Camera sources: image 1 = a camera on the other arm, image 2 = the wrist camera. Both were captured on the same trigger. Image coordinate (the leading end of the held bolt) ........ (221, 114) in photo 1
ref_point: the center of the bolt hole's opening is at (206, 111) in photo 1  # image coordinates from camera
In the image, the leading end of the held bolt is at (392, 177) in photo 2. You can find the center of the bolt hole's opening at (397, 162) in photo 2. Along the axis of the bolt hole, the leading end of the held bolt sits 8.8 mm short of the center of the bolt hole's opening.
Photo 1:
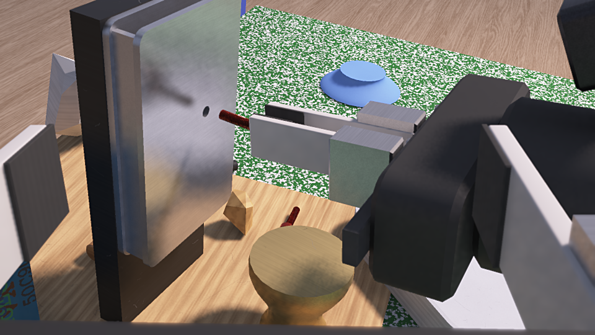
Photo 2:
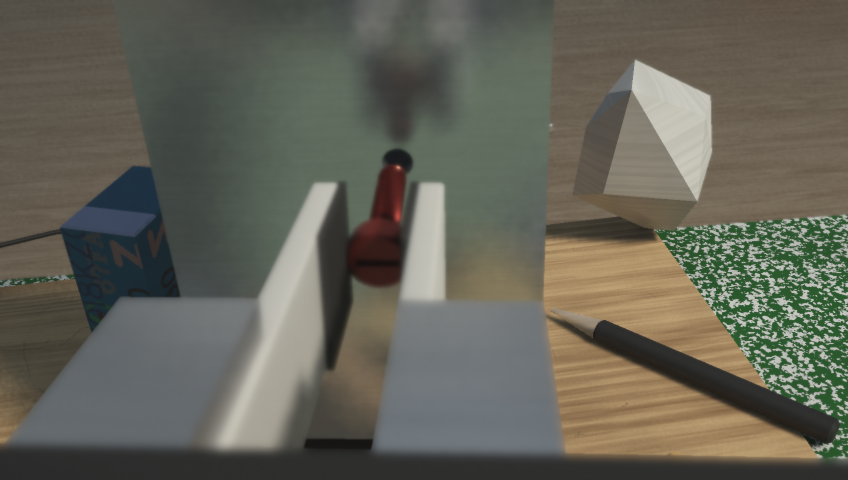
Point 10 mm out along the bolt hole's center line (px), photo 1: (223, 118)
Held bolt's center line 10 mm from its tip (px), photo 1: (239, 120)
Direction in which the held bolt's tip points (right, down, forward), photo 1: [-0.87, -0.34, 0.35]
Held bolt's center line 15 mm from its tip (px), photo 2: (384, 222)
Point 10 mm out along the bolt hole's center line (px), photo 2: (393, 189)
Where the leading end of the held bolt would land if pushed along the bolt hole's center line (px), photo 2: (396, 154)
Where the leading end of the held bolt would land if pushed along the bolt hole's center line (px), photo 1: (205, 108)

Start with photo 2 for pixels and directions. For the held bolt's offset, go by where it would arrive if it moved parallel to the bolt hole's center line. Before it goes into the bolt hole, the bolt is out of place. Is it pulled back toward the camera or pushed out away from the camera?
Pulled back

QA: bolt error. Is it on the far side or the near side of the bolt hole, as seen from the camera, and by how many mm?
Near side, 2 mm

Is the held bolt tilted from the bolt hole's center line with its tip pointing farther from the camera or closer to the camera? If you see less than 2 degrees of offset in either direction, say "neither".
neither

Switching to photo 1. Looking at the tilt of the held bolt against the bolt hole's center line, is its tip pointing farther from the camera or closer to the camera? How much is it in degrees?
0 degrees

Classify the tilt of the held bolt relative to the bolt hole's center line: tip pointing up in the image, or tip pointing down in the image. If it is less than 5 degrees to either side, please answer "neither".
neither
